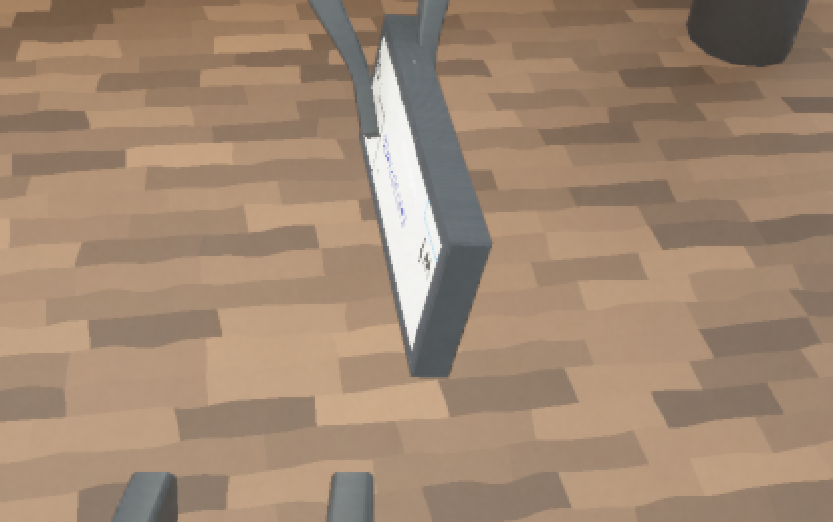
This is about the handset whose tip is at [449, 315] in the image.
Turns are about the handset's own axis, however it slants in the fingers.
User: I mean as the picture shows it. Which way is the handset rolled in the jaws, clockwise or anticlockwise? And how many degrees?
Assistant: Clockwise, 17°

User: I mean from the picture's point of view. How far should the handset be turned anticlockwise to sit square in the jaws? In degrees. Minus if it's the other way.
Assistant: 17

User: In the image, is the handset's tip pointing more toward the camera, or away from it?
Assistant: Toward

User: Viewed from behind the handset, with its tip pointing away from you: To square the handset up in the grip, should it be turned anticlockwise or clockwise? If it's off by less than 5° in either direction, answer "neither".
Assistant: Clockwise
